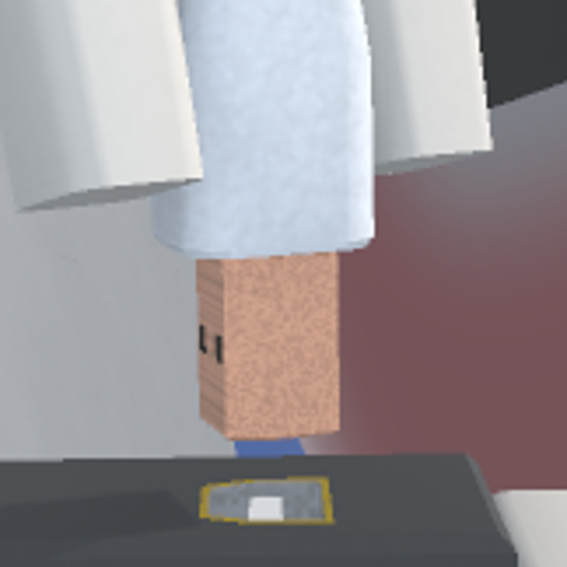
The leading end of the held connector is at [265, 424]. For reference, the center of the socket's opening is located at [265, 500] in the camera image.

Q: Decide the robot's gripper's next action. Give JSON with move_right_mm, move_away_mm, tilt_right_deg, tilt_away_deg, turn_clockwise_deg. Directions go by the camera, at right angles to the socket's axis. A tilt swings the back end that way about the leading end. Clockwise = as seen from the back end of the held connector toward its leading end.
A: {"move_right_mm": -0.1, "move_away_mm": 0.0, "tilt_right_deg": 0, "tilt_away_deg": 0, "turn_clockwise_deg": 20}

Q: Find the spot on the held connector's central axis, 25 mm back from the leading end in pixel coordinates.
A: [258, 45]

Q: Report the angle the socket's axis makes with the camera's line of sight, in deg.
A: 72°

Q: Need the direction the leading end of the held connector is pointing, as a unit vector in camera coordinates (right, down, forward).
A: [0.02, 1.00, 0.04]

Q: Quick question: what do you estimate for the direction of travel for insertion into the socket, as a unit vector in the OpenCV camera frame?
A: [0.02, 1.00, 0.04]

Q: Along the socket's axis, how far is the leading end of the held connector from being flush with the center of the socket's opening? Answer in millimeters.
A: 5.1 mm

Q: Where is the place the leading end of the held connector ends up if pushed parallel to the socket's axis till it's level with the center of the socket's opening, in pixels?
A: [266, 500]

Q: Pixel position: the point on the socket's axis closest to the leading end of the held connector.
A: [264, 424]

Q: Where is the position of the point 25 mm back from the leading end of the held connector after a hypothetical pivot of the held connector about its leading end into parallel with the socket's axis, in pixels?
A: [258, 45]
